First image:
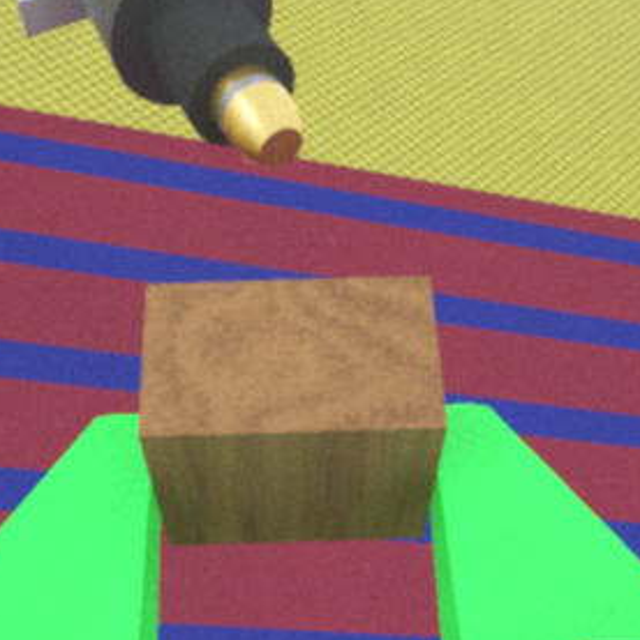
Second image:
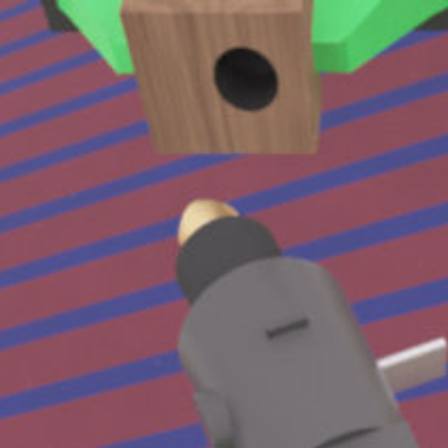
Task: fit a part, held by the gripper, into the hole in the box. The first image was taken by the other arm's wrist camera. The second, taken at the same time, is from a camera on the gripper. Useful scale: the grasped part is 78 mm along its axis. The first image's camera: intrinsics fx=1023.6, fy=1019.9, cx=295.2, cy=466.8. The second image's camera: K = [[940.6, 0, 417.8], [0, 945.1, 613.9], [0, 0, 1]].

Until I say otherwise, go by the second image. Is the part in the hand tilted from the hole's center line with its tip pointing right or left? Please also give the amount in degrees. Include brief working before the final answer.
Tip at (203, 218)
30 mm back along its center line: (285, 370)
If it were straight, that would be at (171, 386)
The difference has a component of 108.7 px right
At about 8.75 px/mm, that's 108.7 / 8.75 = 12.4 mm
Its rear end leans asin(12.4 / 30) = 24° that way, so its tip points left
So: left, 24°
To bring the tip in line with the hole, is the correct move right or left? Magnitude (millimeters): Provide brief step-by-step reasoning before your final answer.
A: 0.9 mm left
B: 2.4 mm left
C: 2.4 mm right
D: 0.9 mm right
Tip at (203, 218), hole at (245, 80)
Gap along the axis ≈ 28.4 mm
Pushed straight in, it lands at (226, 92)
Its miss has a component of 16.8 px left
Scale that way ≈ 7.14 px/mm
Offset = 16.8 / 7.14 = 2.4 mm
So: C
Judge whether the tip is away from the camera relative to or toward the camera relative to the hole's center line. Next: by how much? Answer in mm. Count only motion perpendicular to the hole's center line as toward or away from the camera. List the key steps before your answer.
The second image: tip at (203, 218), hole at (245, 80)
The first image: tip at (281, 148), hole at (254, 343)
Let g be the gap along the axis, d the offset away from the second image's camera, and s the offset to the right in the second image
s ≈ -2.3 mm
In the second image it looks 17.2 mm out along the axis: 0.53 g + 0.85 d + 0.01 s = 17.2
In the first image it looks 21.8 mm out along the axis: 0.8 g - 0.55 d - 0.22 s = 21.8
Solving: g = 28.4 mm, d = 2.6 mm
So: away, 2.6 mm
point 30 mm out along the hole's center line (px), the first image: (252, 126)
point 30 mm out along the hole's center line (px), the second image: (222, 214)
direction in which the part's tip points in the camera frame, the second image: [-0.43, -0.79, 0.45]
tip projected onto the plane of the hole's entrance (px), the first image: (286, 353)
